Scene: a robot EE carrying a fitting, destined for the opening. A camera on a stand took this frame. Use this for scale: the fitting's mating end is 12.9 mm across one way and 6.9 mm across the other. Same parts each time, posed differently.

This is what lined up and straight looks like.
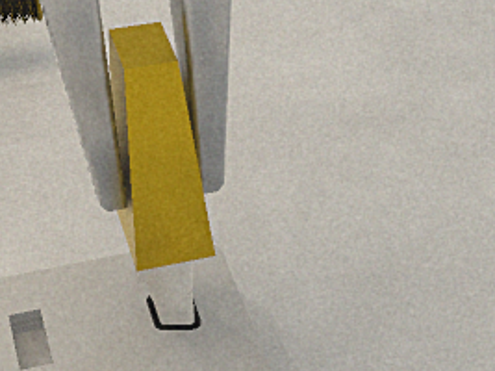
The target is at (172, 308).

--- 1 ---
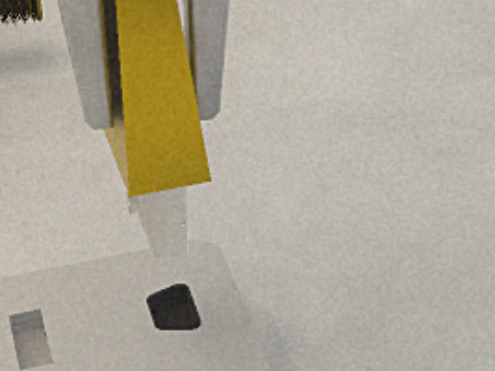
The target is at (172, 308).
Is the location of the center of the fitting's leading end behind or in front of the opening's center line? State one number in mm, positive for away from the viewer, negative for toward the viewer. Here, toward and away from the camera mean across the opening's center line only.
-0.4
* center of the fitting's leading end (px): (166, 241)

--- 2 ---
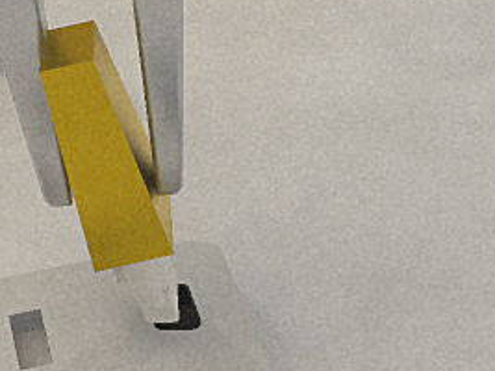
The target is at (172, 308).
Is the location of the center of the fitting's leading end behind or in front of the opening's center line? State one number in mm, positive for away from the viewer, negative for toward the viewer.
-0.8
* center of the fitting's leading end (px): (162, 305)

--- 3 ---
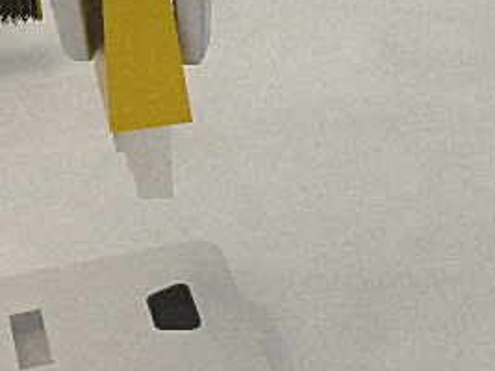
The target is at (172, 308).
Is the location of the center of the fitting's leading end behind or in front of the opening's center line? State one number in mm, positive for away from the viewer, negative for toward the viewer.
+10.8
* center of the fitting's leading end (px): (152, 183)

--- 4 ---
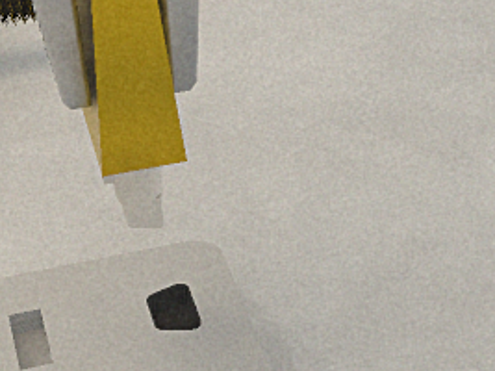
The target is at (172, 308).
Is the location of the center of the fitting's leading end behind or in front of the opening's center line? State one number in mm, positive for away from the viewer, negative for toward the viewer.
+1.1
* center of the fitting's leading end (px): (140, 209)

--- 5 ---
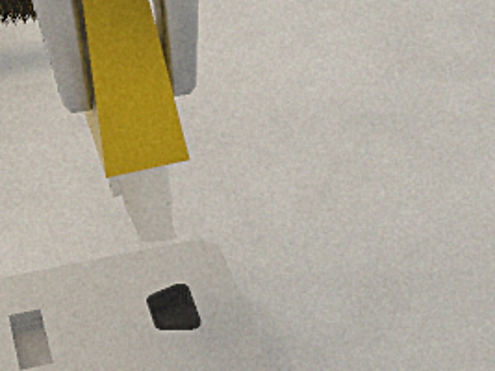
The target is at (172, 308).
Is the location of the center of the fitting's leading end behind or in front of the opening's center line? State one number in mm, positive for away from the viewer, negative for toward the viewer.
-1.1
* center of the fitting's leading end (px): (152, 225)

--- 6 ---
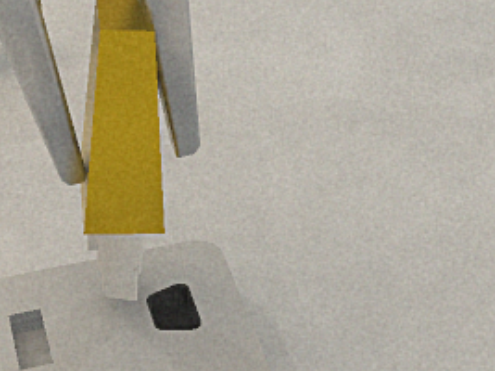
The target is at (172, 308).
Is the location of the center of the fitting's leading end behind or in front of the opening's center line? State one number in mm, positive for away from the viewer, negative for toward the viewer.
+6.8
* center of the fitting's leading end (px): (119, 283)

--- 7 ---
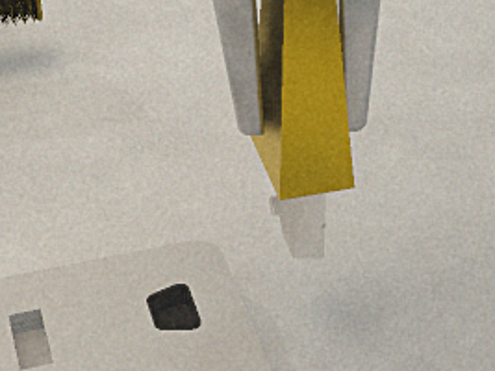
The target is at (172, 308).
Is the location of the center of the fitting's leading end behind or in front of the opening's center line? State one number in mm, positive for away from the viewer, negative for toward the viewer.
+8.8
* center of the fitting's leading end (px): (302, 243)
